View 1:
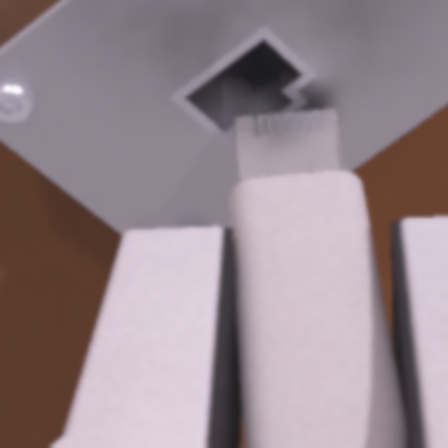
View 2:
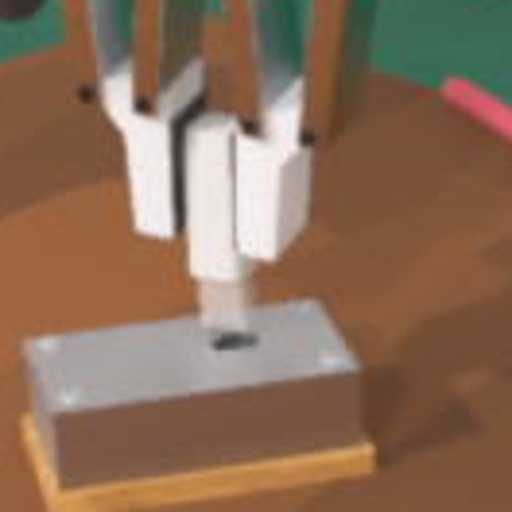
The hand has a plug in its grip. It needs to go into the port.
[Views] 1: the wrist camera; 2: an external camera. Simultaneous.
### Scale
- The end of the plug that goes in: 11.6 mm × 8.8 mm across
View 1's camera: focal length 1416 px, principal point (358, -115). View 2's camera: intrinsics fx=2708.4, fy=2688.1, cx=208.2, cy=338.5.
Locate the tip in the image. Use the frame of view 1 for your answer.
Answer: (286, 134)
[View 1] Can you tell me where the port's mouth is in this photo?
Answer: (244, 86)
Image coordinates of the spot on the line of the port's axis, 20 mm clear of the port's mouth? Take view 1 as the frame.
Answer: (253, 202)
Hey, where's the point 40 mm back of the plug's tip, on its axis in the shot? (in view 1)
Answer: (320, 408)
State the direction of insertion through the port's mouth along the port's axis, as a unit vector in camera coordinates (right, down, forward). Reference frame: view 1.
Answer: [-0.12, -0.48, 0.87]
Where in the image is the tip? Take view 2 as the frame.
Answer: (228, 323)
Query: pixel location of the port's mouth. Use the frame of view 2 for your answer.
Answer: (235, 343)
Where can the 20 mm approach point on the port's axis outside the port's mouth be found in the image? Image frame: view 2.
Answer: (231, 270)
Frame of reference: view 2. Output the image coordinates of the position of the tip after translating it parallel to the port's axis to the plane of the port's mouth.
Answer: (228, 331)
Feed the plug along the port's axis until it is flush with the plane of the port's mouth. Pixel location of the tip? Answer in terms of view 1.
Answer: (285, 122)
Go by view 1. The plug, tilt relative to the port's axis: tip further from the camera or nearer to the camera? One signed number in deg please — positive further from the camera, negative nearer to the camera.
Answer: 0.0
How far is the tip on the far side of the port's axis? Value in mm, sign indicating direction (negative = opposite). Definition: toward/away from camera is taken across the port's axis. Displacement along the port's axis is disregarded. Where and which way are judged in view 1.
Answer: 6.0
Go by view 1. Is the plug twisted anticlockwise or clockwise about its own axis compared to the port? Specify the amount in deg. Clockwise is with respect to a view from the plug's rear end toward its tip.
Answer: Clockwise, 37.8°
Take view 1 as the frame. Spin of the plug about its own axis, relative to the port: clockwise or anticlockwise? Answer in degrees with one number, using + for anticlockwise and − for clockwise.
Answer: -37.8
